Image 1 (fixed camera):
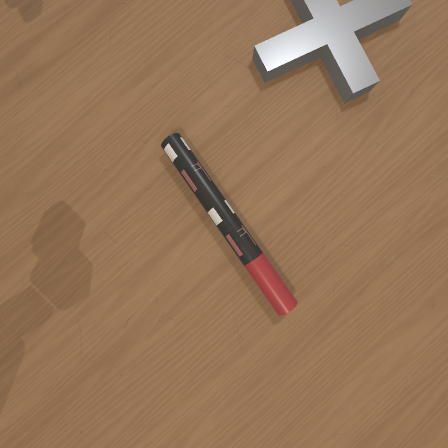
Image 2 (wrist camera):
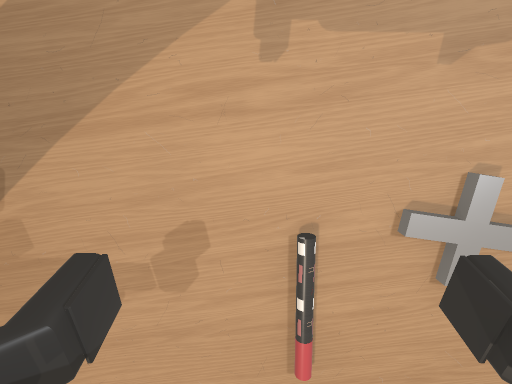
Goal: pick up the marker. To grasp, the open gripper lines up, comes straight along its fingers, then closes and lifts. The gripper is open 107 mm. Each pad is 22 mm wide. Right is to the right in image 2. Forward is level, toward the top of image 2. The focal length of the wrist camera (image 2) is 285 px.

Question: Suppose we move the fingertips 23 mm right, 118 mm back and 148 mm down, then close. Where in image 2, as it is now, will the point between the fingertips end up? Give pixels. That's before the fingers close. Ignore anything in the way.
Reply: [289, 315]

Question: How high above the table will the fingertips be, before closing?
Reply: 7 mm

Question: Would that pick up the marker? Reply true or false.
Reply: true

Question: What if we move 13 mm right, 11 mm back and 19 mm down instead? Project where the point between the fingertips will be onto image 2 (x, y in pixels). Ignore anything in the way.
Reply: [309, 280]
